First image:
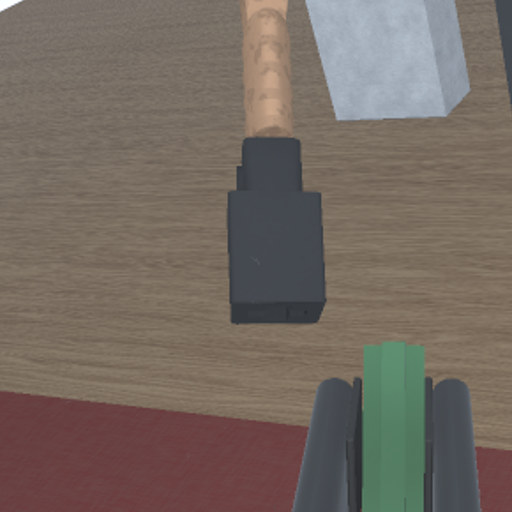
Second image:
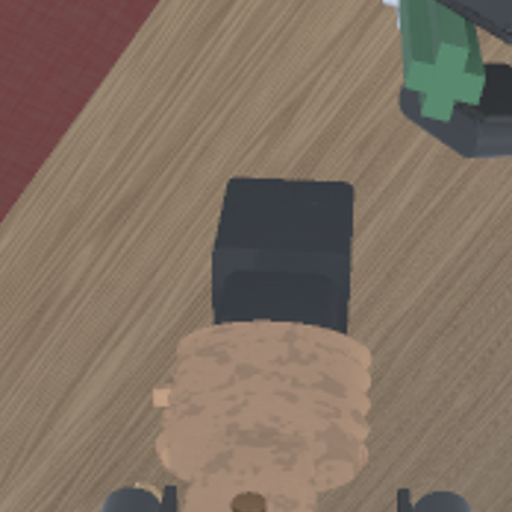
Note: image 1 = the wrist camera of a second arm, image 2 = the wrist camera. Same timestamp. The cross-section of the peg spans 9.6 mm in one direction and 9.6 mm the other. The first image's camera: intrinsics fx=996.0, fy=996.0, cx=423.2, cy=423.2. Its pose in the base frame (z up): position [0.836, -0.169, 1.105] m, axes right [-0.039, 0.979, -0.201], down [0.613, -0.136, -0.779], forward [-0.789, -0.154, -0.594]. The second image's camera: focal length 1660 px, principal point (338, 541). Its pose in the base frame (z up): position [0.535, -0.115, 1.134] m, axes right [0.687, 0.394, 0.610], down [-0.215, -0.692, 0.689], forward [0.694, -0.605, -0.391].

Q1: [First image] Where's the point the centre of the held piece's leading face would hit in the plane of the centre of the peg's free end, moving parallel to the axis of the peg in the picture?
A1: (276, 364)
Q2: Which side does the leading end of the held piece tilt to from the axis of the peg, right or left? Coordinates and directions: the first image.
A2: right
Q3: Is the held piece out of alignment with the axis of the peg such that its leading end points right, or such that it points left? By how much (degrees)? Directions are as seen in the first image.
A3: 4° right
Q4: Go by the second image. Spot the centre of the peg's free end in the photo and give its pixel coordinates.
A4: (445, 82)
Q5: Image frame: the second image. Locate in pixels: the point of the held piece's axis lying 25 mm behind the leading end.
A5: (277, 333)
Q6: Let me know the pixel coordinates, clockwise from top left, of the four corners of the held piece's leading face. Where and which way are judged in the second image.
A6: (226, 175), (354, 181), (349, 294), (227, 289)
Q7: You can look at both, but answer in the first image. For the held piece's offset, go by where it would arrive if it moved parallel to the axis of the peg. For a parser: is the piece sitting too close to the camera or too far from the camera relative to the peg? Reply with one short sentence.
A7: It is too far from the camera.
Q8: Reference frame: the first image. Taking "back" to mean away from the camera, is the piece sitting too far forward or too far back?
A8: too far back
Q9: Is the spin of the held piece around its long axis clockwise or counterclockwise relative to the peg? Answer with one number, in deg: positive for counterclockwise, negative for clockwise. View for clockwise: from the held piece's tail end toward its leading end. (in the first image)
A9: 11
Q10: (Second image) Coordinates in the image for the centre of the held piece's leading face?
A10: (289, 236)
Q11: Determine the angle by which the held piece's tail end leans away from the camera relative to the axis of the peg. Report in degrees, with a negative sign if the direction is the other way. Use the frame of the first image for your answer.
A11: 1
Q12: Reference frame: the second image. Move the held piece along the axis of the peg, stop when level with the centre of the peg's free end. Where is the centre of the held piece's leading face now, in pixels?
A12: (292, 209)
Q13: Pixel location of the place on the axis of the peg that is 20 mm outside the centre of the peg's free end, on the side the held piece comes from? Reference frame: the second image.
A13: (452, 137)
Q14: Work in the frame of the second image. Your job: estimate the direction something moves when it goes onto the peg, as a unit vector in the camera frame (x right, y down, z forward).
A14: [0.01, -0.55, 0.83]
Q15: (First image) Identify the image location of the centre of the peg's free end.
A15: (394, 347)
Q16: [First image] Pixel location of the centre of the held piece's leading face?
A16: (277, 313)
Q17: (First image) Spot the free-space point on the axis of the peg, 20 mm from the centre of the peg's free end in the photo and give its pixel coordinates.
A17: (395, 227)
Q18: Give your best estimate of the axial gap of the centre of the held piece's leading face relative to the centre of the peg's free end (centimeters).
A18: 0.91
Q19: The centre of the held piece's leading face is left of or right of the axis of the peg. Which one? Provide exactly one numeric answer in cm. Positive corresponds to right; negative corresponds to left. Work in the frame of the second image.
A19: -1.98
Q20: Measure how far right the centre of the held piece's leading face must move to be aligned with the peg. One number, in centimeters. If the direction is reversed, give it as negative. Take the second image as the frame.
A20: 1.98
